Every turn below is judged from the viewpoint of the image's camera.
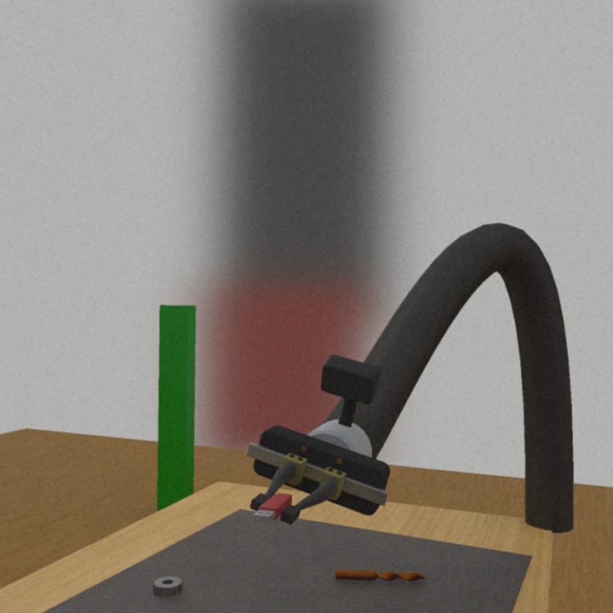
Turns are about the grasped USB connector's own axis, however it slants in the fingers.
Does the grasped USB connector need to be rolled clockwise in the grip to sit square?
Yes
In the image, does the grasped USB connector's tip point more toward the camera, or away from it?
Toward
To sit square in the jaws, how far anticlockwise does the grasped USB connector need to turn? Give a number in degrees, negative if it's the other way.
-14
